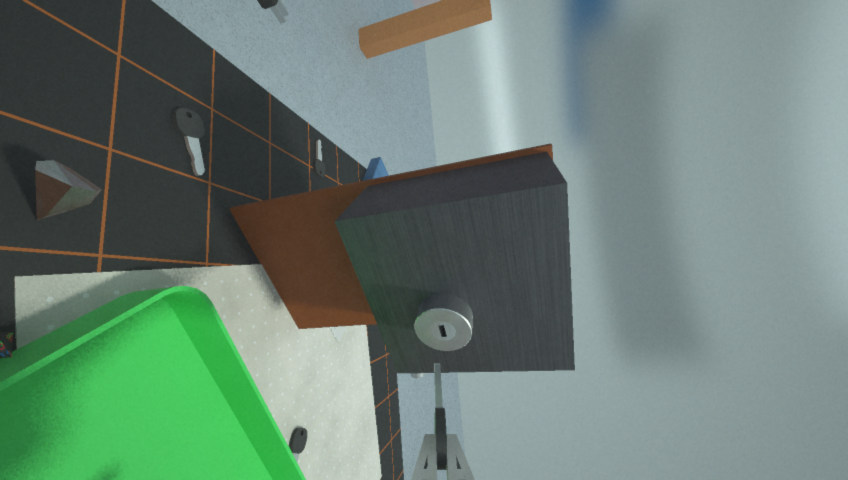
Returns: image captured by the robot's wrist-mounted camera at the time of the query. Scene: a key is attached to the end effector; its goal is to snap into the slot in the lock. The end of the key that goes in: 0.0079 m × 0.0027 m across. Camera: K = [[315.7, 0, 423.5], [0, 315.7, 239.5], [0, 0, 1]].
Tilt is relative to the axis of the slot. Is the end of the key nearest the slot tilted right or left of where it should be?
left
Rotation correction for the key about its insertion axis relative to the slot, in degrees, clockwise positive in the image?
-14
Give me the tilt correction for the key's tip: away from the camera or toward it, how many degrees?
Toward the camera, 4°
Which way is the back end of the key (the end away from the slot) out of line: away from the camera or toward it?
Toward it
